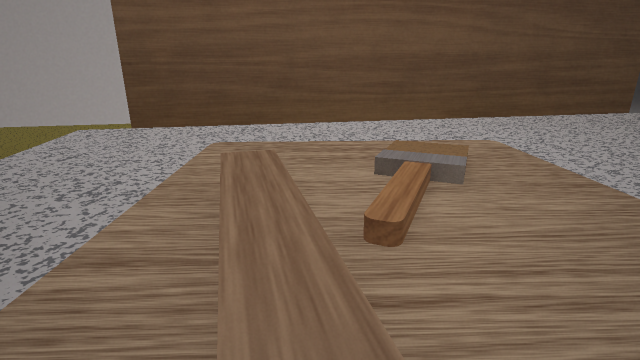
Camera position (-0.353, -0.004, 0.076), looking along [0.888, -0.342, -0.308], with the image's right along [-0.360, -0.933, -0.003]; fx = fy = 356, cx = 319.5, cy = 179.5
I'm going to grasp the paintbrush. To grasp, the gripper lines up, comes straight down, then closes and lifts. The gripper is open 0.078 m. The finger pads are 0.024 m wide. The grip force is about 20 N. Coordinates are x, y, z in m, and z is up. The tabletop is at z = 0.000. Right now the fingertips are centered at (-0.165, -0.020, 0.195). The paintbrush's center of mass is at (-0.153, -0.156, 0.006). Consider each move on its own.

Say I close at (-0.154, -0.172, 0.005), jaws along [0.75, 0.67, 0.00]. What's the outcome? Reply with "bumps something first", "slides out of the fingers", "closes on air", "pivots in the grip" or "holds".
bumps something first

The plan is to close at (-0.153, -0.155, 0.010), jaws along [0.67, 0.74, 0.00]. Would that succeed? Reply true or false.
true

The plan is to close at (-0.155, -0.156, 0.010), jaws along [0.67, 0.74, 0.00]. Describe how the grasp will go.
It's held firmly, and lifts cleanly.

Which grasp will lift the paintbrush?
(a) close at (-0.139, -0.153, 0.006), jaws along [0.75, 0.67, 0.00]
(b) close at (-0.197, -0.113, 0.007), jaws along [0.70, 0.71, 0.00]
(b)

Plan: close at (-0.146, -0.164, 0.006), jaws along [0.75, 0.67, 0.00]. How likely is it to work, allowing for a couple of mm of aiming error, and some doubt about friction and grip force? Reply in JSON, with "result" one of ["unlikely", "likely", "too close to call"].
{"result": "likely"}

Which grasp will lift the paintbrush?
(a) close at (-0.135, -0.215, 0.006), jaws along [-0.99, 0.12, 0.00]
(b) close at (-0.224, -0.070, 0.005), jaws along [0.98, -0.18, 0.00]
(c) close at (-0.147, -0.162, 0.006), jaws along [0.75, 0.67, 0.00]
(c)

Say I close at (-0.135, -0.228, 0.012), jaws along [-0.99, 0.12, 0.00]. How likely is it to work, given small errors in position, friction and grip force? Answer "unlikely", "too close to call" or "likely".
unlikely

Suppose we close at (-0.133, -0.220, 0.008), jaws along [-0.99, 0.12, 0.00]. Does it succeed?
No

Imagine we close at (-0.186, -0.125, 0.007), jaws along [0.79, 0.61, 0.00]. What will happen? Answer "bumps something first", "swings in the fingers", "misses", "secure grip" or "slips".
secure grip
